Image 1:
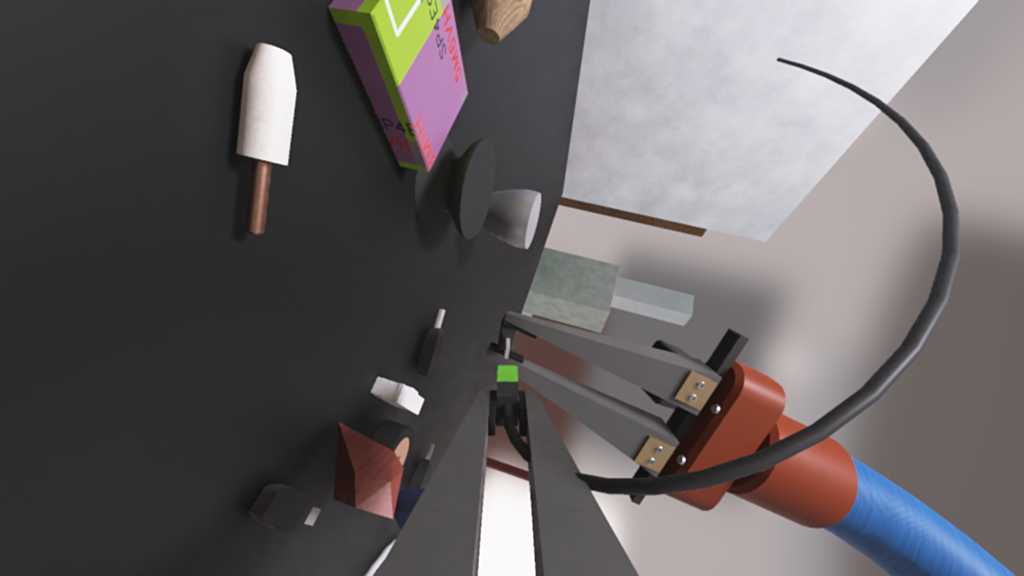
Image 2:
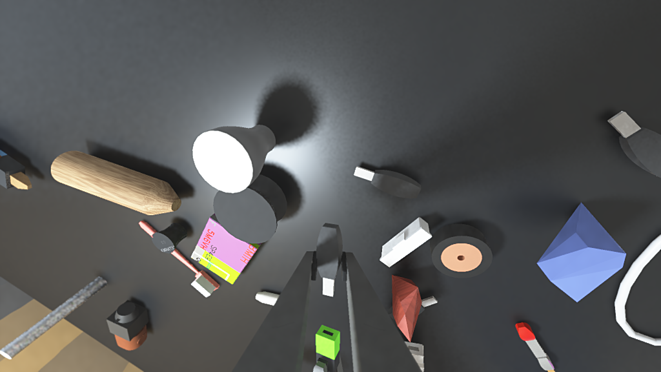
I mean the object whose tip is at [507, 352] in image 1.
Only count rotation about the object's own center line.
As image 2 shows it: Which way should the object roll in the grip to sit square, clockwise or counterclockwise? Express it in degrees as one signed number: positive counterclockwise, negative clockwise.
17.4
